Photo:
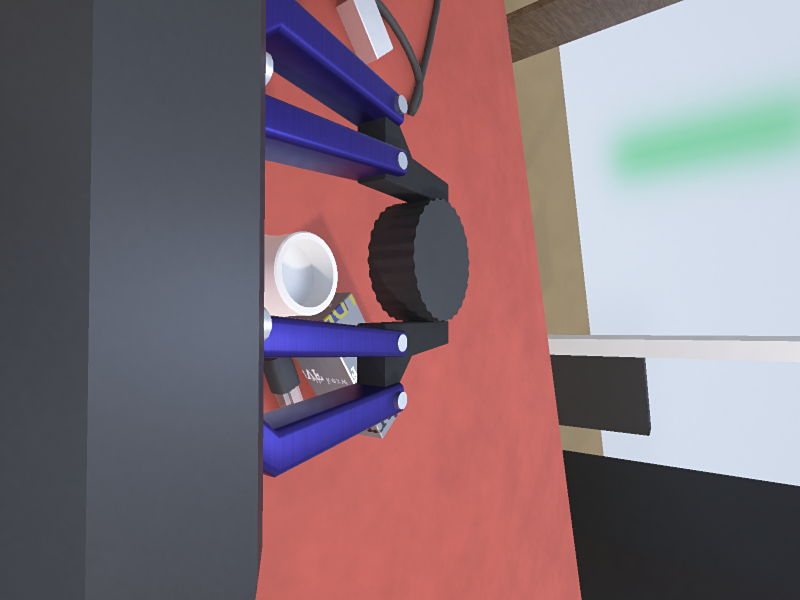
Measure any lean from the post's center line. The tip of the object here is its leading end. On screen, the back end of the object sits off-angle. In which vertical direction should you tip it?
Up
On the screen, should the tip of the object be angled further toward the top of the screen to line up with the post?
No
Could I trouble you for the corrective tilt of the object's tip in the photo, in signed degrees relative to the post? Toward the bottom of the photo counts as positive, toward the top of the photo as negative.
+2°
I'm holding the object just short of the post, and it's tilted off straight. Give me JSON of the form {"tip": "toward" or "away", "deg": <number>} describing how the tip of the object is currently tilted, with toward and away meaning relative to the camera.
{"tip": "toward", "deg": 3}
